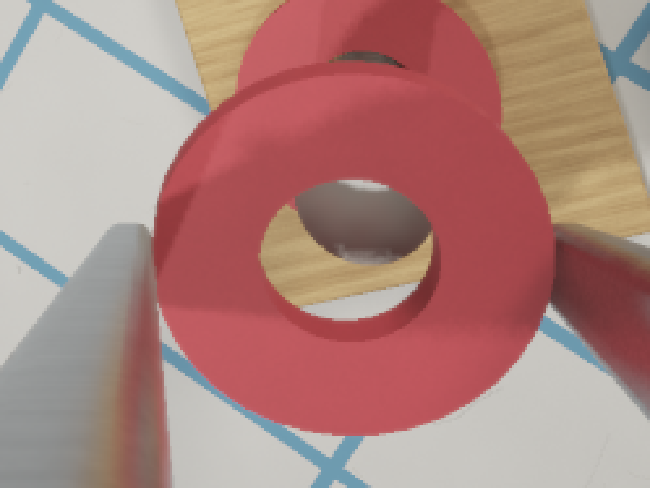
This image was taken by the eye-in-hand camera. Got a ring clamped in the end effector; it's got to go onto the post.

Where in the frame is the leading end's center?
(344, 242)

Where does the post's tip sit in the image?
(365, 196)

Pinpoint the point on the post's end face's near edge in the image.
(366, 127)

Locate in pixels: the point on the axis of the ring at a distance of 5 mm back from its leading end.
(349, 260)

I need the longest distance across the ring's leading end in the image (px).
389

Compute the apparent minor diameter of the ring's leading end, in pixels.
348

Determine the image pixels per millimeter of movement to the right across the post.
6.2

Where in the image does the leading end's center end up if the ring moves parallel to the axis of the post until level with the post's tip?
(346, 200)

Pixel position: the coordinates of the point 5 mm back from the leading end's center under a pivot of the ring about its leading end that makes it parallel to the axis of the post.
(344, 256)

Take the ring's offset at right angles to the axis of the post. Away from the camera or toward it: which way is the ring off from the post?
away

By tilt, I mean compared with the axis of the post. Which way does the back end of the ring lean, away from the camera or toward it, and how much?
Away from the camera, 7 degrees.

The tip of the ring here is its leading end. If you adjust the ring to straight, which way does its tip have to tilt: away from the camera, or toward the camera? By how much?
Away from the camera, 7 degrees

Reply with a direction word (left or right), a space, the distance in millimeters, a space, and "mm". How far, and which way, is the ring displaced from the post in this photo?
left 3.1 mm

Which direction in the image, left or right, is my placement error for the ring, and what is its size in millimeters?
Left, 3.1 mm

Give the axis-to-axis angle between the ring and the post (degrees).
12
